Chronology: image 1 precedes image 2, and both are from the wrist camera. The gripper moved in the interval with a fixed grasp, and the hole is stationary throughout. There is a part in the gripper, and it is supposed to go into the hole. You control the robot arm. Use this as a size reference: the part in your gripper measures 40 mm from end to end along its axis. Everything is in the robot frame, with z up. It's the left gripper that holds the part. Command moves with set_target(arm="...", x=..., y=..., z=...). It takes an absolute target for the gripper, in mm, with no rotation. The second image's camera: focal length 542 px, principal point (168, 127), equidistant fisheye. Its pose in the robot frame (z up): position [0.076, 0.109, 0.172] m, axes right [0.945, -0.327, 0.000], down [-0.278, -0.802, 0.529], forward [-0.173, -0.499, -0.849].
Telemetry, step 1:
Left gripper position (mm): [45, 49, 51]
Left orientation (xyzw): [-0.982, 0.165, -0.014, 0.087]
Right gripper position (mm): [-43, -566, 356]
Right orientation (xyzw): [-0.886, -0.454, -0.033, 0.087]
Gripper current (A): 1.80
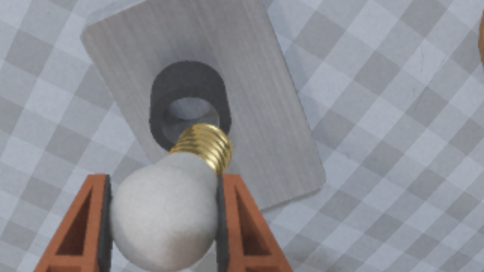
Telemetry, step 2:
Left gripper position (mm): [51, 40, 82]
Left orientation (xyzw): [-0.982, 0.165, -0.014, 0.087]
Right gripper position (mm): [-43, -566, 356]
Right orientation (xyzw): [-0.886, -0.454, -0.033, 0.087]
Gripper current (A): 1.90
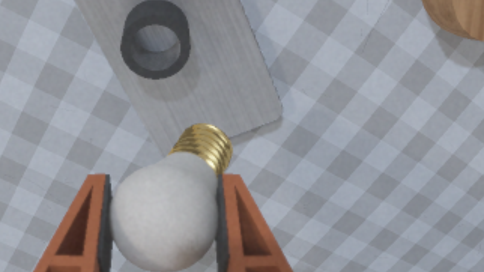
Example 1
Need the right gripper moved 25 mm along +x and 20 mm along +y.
set_target(arm="right", x=-18, y=-546, z=356)
